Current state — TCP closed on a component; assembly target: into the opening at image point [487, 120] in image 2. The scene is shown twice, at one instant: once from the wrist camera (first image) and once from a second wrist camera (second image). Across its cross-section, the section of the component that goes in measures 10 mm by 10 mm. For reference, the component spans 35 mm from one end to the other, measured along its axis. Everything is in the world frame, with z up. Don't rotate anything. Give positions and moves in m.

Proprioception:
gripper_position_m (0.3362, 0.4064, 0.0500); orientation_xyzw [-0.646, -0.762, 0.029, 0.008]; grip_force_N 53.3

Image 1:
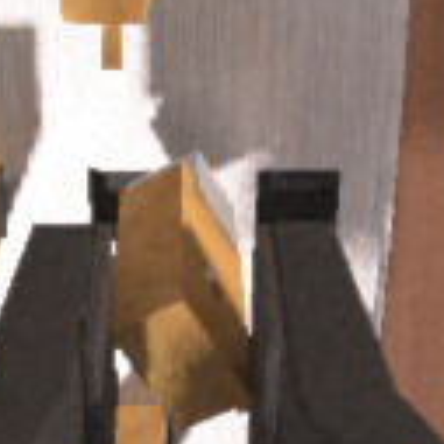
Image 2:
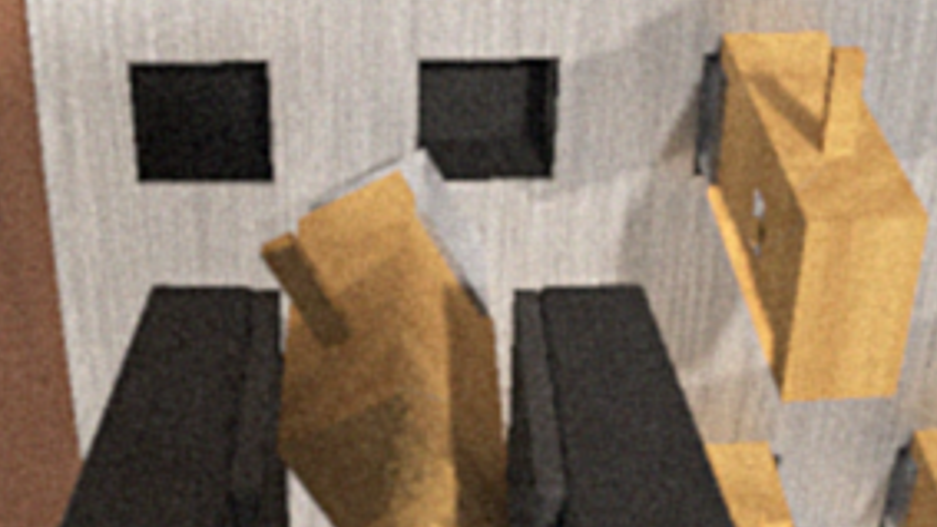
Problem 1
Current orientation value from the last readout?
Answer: [-0.646, -0.762, 0.029, 0.008]
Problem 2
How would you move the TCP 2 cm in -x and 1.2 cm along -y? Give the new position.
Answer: (0.3162, 0.3944, 0.0500)
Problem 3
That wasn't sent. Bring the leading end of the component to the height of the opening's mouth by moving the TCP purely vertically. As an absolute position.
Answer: (0.3362, 0.4064, 0.0433)
